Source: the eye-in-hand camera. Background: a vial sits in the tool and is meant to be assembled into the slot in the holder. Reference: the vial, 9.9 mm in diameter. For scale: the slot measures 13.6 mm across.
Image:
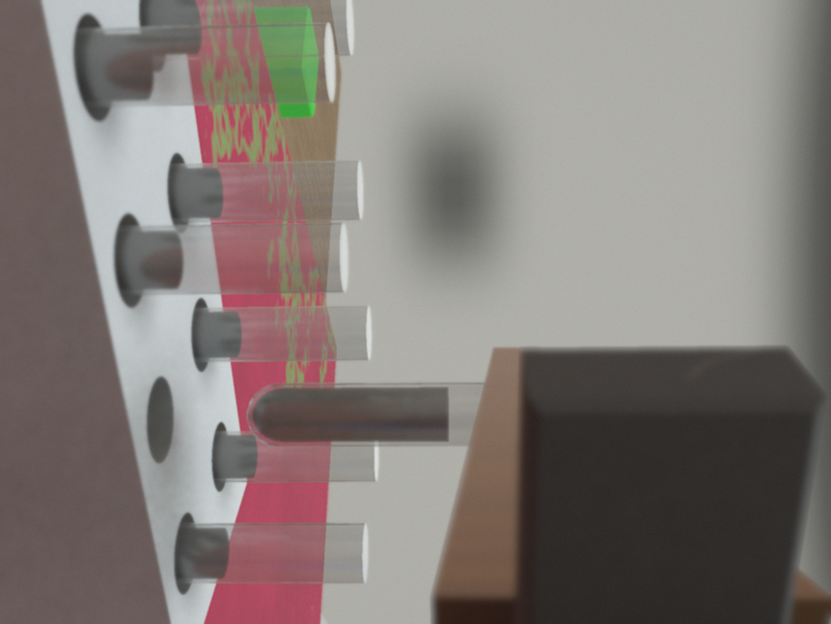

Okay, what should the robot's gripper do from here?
It's lined up and straight, so slide it straight in.
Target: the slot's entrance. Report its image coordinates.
(160, 419)
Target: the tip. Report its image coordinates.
(248, 415)
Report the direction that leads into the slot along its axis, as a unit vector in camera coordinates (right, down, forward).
[-1.00, 0.01, 0.04]
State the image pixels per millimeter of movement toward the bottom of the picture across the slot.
6.4
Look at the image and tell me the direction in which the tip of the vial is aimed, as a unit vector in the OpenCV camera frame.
[-1.00, 0.01, 0.04]
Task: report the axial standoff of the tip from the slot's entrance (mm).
13.6 mm
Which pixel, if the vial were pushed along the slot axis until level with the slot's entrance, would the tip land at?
(162, 415)
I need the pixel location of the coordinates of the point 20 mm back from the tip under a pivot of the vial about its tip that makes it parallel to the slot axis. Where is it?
(375, 414)
